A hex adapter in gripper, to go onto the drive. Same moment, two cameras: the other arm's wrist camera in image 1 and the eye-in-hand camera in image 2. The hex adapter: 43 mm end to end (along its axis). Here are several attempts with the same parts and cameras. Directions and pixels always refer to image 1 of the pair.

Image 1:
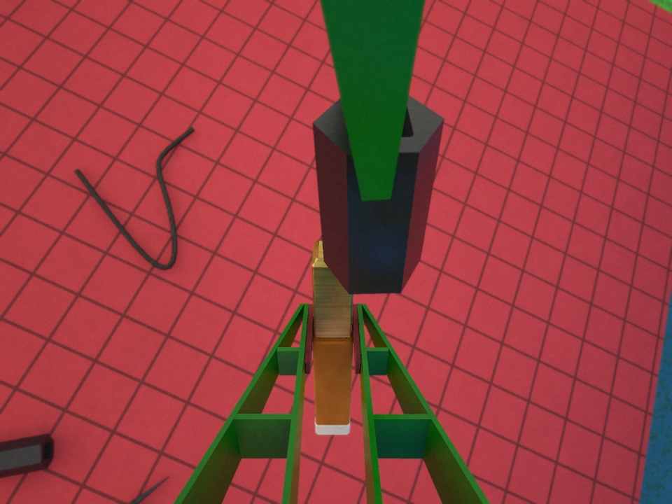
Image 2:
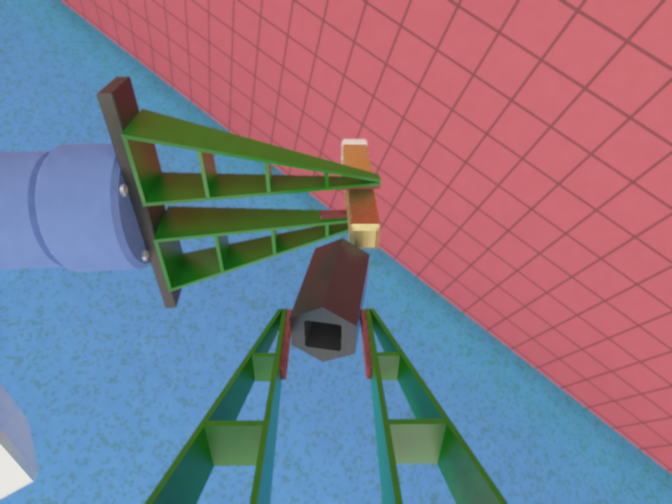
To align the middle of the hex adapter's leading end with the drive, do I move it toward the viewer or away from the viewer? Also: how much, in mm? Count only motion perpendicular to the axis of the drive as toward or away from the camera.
away, 9 mm
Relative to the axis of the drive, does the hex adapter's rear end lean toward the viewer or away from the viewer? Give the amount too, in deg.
toward, 11°
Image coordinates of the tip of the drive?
(333, 248)
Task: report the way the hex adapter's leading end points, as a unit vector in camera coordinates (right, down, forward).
[0.03, 0.68, 0.73]

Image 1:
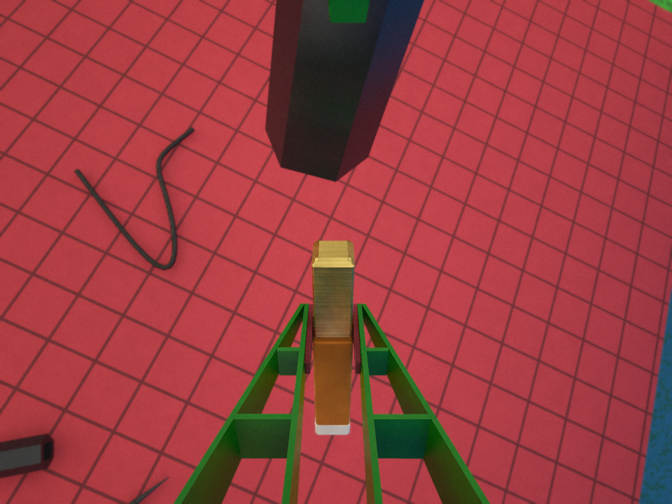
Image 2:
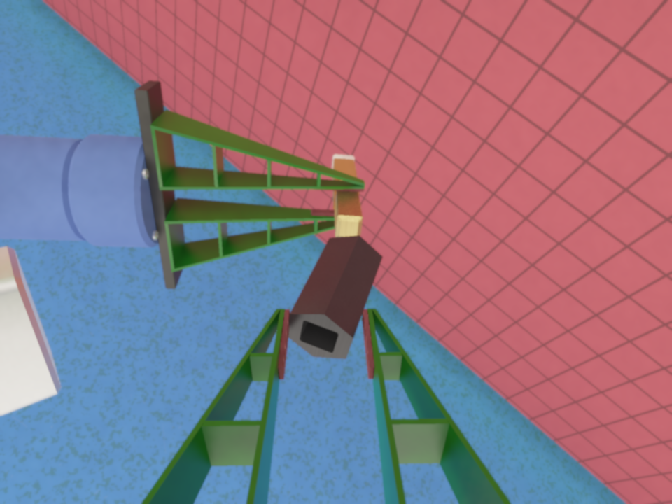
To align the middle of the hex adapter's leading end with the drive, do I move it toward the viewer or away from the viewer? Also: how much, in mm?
0 mm
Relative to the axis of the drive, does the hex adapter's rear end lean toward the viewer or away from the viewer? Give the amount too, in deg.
toward, 19°
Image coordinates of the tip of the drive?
(333, 248)
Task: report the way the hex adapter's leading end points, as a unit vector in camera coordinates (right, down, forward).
[-0.20, 0.56, 0.80]

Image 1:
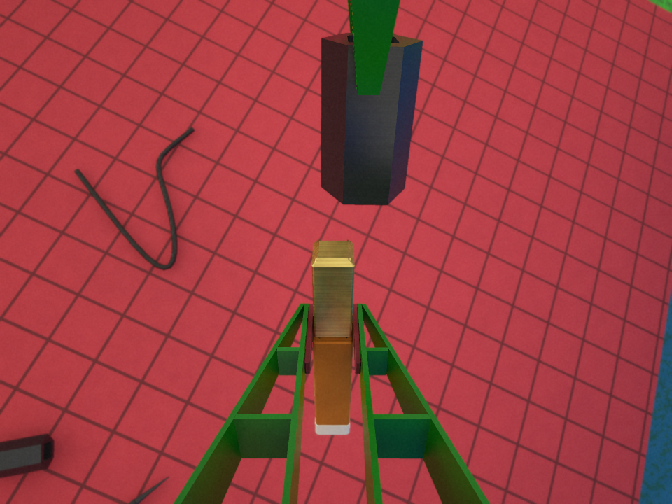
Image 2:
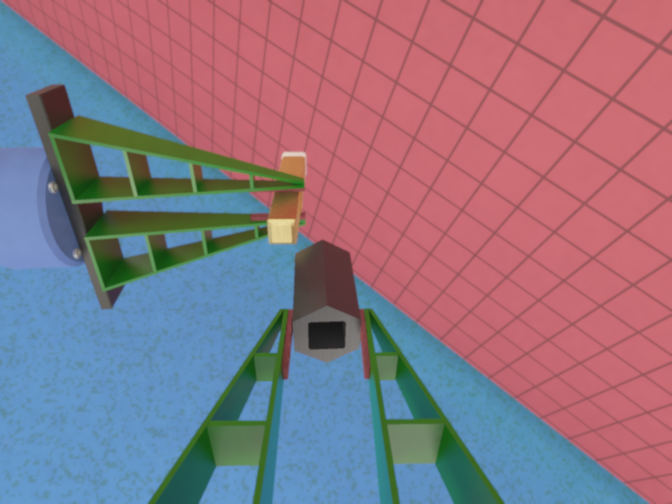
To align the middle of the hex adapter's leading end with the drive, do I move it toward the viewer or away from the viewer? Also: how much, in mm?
toward, 19 mm
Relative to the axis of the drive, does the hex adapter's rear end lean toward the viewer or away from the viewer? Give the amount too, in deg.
away, 2°
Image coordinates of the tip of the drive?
(333, 248)
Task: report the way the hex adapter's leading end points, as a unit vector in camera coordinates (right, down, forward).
[-0.02, 0.83, 0.56]
